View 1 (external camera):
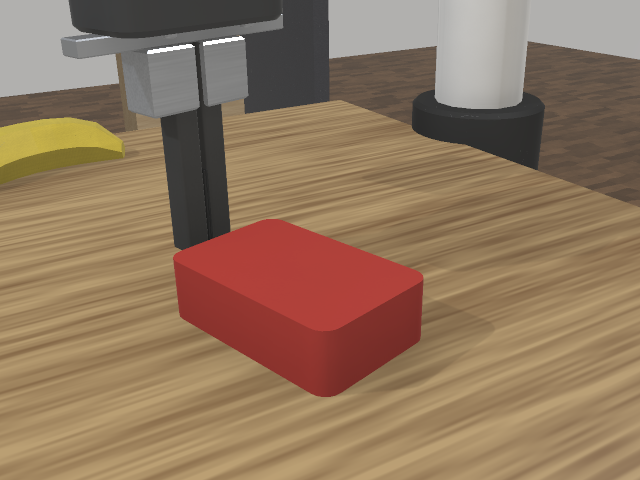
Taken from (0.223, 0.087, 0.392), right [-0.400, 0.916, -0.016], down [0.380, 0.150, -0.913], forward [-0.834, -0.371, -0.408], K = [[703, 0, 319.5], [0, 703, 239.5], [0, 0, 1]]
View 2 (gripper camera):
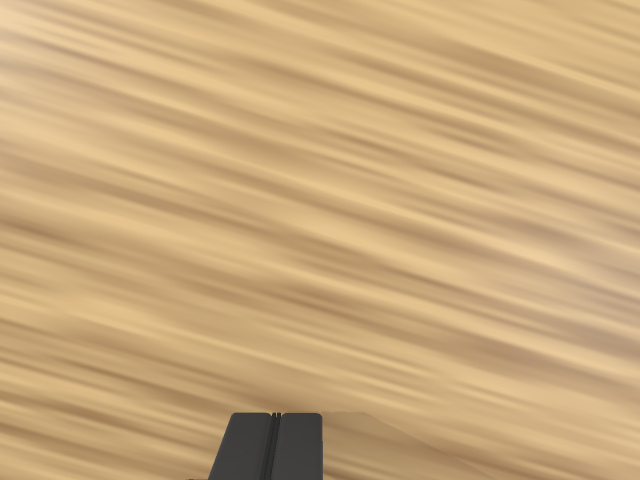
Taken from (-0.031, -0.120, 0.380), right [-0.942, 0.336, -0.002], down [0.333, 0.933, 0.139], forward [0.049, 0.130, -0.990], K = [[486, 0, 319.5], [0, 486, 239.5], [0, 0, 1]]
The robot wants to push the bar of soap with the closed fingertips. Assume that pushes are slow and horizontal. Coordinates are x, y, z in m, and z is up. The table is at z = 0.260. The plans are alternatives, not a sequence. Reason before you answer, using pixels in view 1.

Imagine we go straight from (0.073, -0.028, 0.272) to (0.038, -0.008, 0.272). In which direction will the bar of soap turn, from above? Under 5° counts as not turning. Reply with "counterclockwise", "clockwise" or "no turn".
Center of mass: (294, 295)
Path: (178, 352) to (286, 311)
Looking along the push, its line passes 0.009 m right of the center of mass.
Pushing on the right turns it counterclockwise.
Answer: counterclockwise

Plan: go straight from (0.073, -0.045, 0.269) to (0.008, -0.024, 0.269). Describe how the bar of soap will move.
Center of mass: (294, 295)
Path: (135, 350) to (283, 274)
Looking along the push, its line passes 0.018 m left of the center of mass.
Pushing on the left turns it clockwise.
Answer: It slides, and turns clockwise by about 45° (seen from above).

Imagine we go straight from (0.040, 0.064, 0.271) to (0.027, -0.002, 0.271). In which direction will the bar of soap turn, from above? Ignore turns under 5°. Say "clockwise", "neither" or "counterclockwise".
Center of mass: (294, 295)
Path: (502, 366) to (317, 304)
Looking along the push, its line passes 0.001 m right of the center of mass.
That leaves almost no lever to turn it.
Answer: neither

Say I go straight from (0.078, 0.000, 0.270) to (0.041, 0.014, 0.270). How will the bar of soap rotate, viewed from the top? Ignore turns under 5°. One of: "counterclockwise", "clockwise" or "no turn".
Center of mass: (294, 295)
Path: (251, 388) to (343, 335)
Looking along the push, its line passes 0.029 m right of the center of mass.
Pushing on the right turns it counterclockwise.
Answer: counterclockwise
